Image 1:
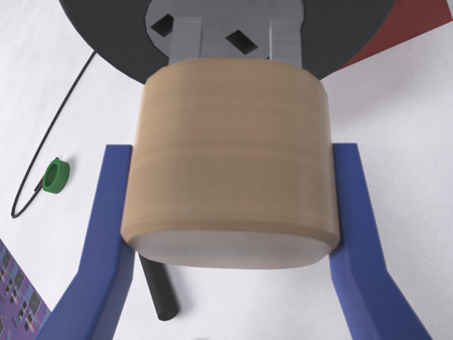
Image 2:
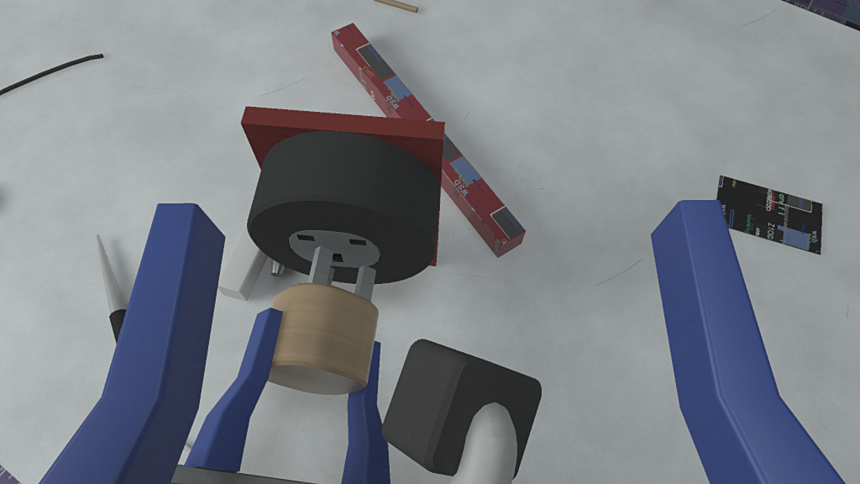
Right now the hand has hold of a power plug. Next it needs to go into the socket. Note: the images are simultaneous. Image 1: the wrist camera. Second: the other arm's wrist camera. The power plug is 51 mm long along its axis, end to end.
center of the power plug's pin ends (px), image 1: [236, 50]
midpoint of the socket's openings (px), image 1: [223, 26]
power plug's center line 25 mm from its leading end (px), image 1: [233, 137]
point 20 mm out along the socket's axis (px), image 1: [222, 93]
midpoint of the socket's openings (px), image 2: [334, 250]
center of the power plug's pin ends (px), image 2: [335, 264]
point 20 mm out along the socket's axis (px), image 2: [327, 292]
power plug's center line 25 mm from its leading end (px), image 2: [323, 318]
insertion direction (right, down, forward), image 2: [0.09, -0.88, 0.46]
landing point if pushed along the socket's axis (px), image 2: [336, 254]
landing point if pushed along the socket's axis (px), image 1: [236, 36]
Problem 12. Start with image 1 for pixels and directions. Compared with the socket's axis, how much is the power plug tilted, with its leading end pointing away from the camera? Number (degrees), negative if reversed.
0
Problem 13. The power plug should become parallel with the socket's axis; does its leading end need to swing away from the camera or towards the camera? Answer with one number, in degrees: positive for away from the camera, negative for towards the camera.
0
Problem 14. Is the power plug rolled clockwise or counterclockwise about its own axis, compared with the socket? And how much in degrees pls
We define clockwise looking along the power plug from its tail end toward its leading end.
39° clockwise
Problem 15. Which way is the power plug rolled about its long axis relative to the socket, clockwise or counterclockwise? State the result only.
clockwise
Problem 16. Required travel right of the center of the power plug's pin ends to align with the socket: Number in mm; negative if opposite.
-3.2
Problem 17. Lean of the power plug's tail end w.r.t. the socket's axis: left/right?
left
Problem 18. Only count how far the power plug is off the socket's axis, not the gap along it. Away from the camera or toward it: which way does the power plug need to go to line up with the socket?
toward
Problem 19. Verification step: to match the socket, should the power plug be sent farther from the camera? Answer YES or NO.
NO
